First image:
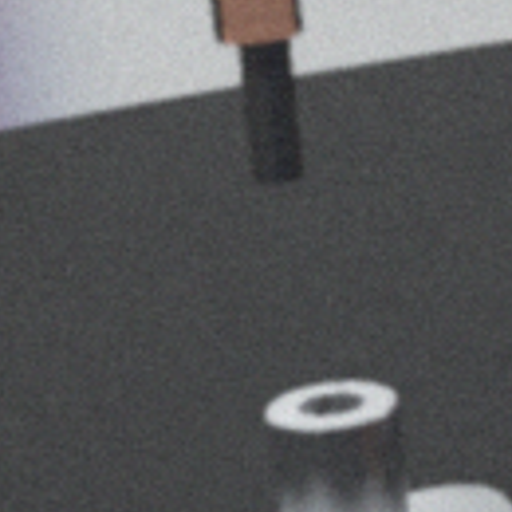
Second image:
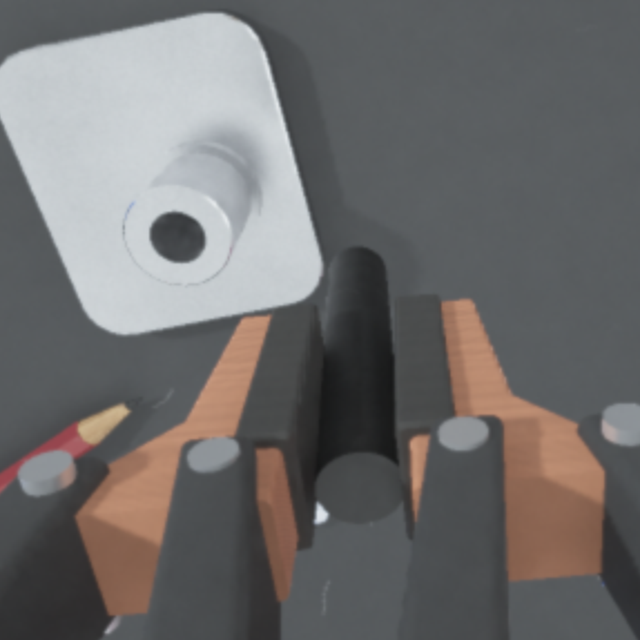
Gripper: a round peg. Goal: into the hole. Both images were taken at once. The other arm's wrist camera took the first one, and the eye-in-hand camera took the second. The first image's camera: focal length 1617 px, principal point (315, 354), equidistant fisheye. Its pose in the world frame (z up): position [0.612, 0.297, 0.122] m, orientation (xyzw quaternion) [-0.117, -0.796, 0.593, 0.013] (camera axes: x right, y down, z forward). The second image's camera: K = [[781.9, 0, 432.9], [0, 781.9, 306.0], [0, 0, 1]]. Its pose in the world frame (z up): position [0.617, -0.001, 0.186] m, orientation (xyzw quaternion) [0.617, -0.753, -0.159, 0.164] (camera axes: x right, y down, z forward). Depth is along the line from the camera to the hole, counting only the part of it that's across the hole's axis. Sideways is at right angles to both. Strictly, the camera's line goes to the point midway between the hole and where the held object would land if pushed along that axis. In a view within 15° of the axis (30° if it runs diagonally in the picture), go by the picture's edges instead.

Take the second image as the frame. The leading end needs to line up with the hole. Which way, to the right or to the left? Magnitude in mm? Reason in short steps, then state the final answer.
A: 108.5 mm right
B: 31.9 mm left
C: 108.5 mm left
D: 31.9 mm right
Leading end at (357, 272), hole at (177, 237)
Gap along the axis ≈ 30.6 mm
Pushed straight in, it lands at (363, 211)
Its miss has a component of 163.0 px to the right
Scale that way ≈ 5.11 px/mm
Offset = 163.0 / 5.11 = 31.9 mm
So: B
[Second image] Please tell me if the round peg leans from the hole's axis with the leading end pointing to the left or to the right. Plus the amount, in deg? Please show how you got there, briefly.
Leading end at (357, 272)
50 mm back along its center line: (360, 465)
If it were straight, that would be at (340, 459)
The difference has a component of 20.8 px to the right
At about 9.05 px/mm, that's 20.8 / 9.05 = 2.3 mm
Its rear end leans asin(2.3 / 50) = 3° that way, so its leading end points to the left
So: 3° left
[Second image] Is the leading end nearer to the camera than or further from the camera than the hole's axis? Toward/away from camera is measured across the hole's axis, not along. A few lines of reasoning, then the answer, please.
The second image: leading end at (357, 272), hole at (177, 237)
The first image: leading end at (278, 179), hole at (331, 404)
Let g be the gap along the axis, d the offset away from the second image's camera, and s the offset to the right in the second image
s ≈ 31.9 mm
In the second image it looks -10.8 mm out along the axis: 0.43 g + 0.88 d - 0.2 s = -10.8
In the first image it looks 41.2 mm out along the axis: 0.95 g - 0.14 d + 0.29 s = 41.2
Solving: g = 30.7 mm, d = -20.0 mm
So: nearer
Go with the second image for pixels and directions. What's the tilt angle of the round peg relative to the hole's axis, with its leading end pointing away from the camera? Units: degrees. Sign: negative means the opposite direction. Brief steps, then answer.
Leading end at (357, 272)
50 mm back along its center line: (360, 465)
If it were straight, that would be at (340, 459)
The difference has a component of 0.0 px nearer to the camera
At about 7.72 px/mm, that's 0.0 / 7.72 = 0.0 mm
Its rear end leans asin(0.0 / 50) = 0° that way
So: 0
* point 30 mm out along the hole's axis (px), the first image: (309, 224)
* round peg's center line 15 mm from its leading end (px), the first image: (269, 96)
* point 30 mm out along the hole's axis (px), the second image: (134, 303)
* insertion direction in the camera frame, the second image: [-0.05, -0.44, 0.90]
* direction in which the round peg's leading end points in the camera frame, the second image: [-0.09, -0.46, 0.88]
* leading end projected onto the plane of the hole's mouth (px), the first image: (298, 341)
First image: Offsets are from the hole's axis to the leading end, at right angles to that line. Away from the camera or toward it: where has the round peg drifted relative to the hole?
Away from it
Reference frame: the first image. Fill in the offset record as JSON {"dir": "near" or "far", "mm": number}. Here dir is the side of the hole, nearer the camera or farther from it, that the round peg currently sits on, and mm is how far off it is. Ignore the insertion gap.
{"dir": "far", "mm": 37.5}
